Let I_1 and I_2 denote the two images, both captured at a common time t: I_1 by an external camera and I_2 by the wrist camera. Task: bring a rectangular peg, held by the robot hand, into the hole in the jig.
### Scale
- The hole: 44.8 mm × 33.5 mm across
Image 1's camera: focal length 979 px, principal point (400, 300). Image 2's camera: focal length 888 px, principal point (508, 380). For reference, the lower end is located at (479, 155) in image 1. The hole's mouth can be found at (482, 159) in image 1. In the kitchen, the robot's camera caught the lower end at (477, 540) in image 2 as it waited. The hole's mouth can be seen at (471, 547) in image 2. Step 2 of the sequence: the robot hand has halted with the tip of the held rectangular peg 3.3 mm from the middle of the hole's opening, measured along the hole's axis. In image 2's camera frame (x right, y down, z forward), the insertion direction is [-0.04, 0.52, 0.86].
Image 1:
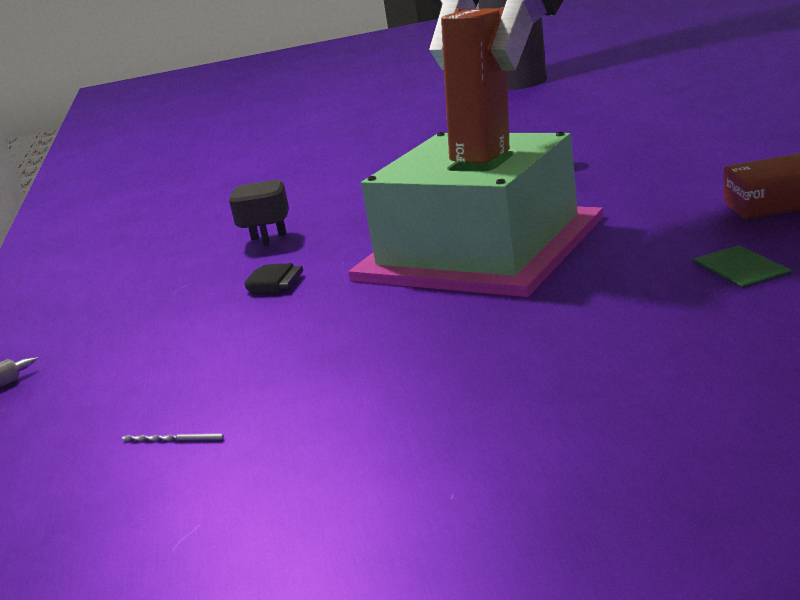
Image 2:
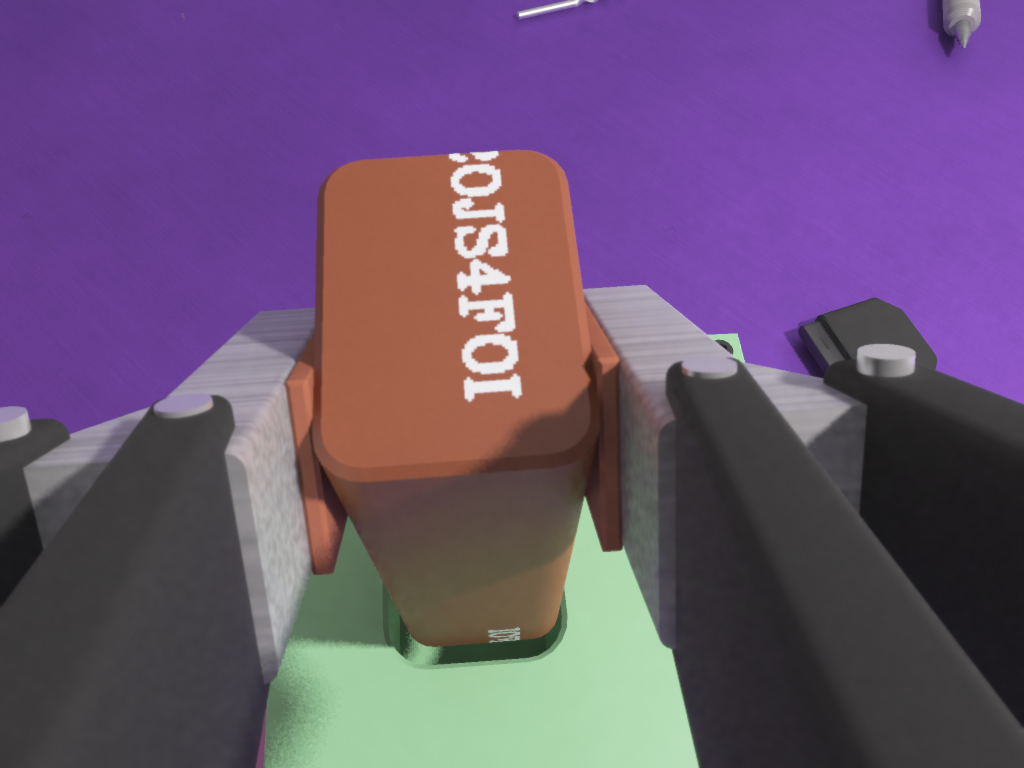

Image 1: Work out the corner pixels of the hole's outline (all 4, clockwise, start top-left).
(444, 170), (474, 149), (519, 149), (490, 171)
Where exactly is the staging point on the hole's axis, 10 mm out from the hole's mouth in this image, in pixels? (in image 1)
(480, 145)
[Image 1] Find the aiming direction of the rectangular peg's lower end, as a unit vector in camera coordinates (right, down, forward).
[0.08, 0.93, 0.37]
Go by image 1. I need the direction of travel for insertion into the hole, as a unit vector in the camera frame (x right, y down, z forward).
[0.15, 0.90, 0.41]
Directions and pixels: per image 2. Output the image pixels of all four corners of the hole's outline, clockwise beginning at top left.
(386, 451), (542, 443), (566, 653), (388, 667)
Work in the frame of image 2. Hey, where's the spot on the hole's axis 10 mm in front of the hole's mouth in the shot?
(471, 528)
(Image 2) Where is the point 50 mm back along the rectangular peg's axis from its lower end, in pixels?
(466, 442)
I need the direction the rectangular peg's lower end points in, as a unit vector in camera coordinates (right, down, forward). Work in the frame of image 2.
[0.00, 0.45, 0.89]
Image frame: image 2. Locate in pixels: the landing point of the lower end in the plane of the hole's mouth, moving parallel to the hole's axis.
(477, 545)
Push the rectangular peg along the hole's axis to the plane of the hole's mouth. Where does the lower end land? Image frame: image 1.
(480, 159)
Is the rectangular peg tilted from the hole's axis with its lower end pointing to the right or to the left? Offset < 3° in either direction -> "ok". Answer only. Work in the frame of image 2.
ok
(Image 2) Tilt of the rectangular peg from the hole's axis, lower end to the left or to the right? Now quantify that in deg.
Right, 2°
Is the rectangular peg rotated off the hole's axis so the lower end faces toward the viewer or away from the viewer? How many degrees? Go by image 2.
Away, 5°
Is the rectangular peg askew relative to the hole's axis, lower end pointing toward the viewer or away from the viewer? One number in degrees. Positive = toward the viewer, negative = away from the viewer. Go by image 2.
-5
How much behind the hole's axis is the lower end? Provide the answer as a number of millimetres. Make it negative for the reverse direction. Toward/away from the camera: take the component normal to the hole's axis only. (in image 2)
0.2
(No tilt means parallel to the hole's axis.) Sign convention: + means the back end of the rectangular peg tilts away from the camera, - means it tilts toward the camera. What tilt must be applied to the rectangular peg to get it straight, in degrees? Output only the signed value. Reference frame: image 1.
-3
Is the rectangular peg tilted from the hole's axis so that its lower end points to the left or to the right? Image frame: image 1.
Left
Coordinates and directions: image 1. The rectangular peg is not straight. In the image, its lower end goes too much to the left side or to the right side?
left
